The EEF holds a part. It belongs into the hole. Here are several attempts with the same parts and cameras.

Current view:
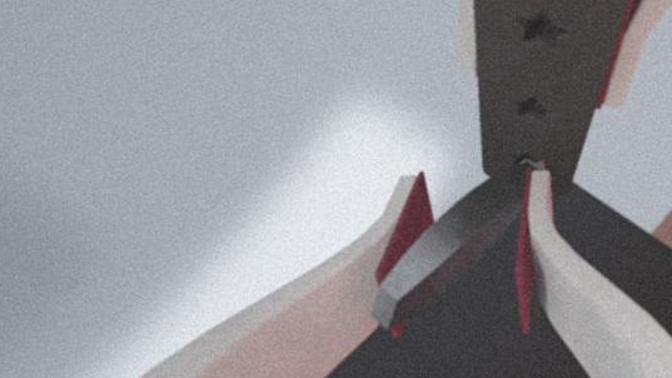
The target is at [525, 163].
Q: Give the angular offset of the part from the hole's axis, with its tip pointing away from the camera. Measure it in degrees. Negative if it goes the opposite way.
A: +28
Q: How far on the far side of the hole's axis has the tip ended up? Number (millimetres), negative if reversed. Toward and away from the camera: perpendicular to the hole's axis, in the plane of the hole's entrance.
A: -1.8
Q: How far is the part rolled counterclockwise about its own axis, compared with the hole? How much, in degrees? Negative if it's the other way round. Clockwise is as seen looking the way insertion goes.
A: -6
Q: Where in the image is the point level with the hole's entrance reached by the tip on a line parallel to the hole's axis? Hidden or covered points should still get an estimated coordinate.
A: [539, 163]

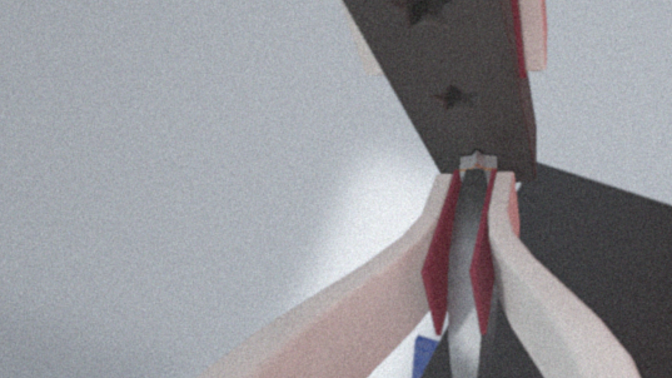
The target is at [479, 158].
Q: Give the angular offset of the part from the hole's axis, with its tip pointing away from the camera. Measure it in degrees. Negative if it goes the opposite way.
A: 0
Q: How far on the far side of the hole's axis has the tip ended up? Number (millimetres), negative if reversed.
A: 0.0
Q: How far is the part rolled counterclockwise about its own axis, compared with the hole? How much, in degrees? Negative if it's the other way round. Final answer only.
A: 0
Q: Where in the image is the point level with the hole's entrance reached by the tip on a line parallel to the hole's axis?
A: [479, 158]

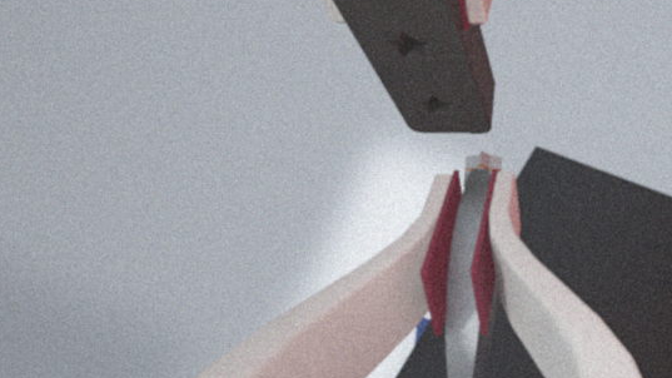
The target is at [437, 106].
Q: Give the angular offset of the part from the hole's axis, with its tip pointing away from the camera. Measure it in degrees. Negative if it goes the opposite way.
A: 0
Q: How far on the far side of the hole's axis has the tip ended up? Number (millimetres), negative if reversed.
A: -14.0
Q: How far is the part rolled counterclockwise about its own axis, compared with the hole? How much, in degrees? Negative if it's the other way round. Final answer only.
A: 0
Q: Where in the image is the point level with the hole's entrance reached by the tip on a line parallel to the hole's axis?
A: [491, 86]

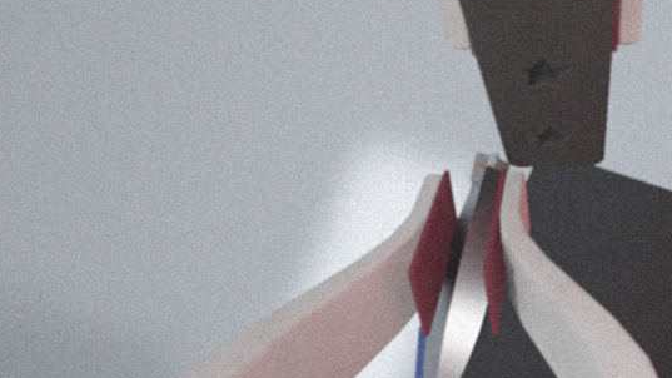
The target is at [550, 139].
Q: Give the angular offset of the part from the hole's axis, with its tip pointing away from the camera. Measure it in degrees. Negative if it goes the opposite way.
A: +7
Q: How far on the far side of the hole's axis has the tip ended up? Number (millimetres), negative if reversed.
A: +10.0
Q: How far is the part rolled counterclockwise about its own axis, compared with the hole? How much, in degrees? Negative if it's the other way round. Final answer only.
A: -28
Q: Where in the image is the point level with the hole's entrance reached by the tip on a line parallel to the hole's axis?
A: [491, 156]

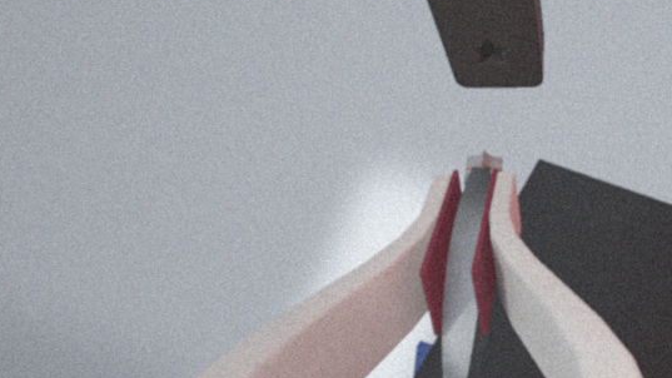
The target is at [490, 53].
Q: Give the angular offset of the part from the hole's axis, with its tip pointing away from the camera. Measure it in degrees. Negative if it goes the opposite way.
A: +2
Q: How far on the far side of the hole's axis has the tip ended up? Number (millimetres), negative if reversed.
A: +3.9
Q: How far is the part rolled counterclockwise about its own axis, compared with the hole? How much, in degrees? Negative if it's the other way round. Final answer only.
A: -2
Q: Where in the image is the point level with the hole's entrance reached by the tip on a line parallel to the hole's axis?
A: [492, 63]

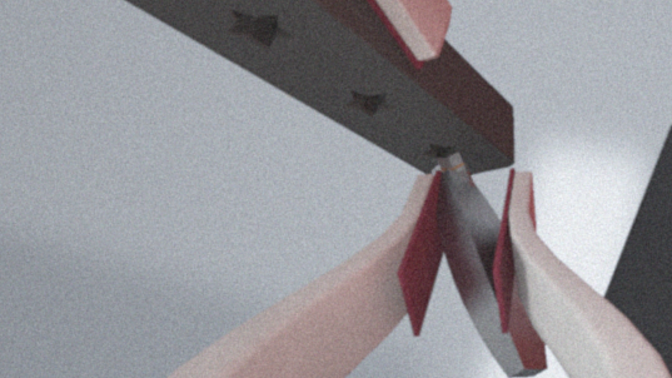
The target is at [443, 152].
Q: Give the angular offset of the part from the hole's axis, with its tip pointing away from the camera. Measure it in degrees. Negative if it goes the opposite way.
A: +12
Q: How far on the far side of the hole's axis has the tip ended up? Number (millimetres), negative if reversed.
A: +1.4
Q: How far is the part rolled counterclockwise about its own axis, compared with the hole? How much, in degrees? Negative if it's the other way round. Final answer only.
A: +4
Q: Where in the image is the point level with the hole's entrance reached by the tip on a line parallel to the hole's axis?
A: [448, 155]

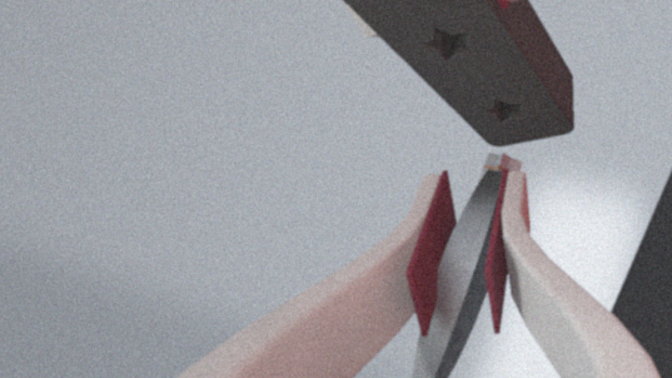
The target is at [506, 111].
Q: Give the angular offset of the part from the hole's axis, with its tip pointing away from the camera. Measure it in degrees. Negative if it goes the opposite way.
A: -10
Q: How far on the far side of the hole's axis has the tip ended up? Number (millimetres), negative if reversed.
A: +4.8
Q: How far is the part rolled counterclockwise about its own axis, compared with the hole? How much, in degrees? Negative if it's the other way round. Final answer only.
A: -18
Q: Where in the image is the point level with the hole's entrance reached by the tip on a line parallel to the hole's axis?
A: [508, 122]

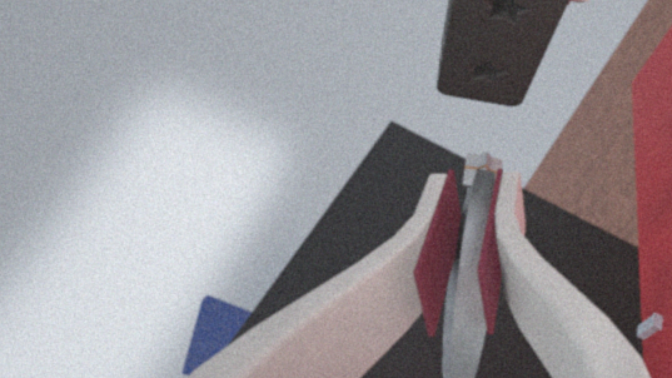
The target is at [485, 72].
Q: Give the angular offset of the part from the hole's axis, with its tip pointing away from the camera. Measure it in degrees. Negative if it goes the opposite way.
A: -2
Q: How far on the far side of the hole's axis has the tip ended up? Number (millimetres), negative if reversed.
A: -3.9
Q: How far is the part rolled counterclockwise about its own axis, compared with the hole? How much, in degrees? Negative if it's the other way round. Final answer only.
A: -1
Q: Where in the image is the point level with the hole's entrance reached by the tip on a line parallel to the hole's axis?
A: [491, 64]
